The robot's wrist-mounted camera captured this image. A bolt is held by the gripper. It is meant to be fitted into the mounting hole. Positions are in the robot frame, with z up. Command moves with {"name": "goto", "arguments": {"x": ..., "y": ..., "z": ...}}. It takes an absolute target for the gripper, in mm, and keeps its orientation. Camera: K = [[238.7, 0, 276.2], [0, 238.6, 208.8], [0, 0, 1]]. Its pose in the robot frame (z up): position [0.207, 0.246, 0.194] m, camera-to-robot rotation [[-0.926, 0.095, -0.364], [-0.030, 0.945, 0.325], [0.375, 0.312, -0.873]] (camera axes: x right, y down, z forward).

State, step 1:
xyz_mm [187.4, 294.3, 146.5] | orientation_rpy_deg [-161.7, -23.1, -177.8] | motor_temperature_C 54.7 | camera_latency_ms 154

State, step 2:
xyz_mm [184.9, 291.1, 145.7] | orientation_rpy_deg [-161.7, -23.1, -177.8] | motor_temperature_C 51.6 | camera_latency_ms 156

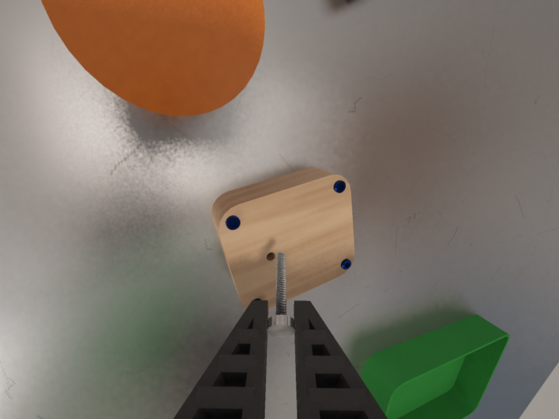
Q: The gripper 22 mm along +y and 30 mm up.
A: {"name": "goto", "arguments": {"x": 184.9, "y": 313.1, "z": 175.7}}
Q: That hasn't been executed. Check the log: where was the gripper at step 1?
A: [187.4, 294.3, 146.5]
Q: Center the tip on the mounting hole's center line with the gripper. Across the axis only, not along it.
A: {"name": "goto", "arguments": {"x": 184.1, "y": 298.2, "z": 145.7}}
